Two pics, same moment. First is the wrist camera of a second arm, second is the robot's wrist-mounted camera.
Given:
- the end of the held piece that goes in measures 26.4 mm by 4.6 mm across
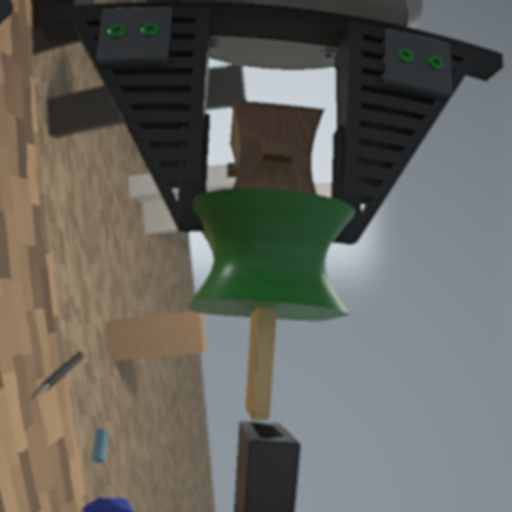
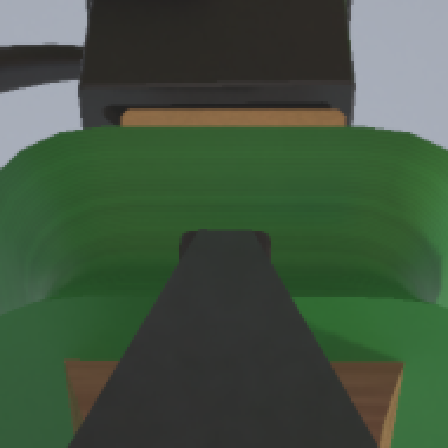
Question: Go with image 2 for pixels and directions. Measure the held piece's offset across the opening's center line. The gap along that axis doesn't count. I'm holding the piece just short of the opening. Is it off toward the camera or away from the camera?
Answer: It's off toward the camera.

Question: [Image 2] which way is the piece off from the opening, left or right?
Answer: right

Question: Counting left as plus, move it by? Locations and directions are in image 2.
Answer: 2.0 mm
